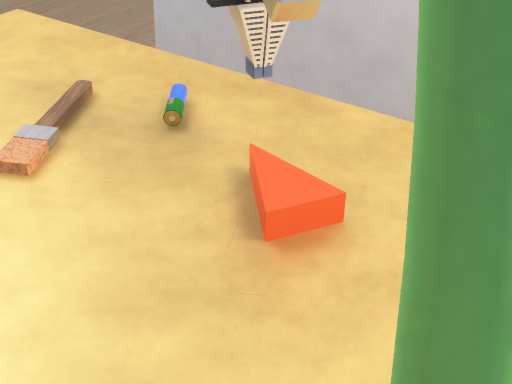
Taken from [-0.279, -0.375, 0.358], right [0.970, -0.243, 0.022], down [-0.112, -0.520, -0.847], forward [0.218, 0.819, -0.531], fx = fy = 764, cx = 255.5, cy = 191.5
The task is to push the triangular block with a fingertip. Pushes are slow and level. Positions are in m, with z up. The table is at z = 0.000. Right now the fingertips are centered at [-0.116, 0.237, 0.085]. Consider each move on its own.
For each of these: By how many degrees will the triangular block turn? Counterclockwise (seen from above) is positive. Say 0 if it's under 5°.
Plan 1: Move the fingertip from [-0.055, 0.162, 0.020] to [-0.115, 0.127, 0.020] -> -35
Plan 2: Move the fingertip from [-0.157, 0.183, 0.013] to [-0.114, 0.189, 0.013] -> -31
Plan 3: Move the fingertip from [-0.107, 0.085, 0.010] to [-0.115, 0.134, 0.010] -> 0
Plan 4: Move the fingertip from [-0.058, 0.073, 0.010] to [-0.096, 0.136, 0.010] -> 11
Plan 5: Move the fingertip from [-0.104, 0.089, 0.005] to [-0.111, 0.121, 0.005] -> 0
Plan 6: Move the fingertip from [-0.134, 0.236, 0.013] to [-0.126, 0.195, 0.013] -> 0
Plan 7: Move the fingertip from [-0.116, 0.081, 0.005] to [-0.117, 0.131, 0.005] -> 0
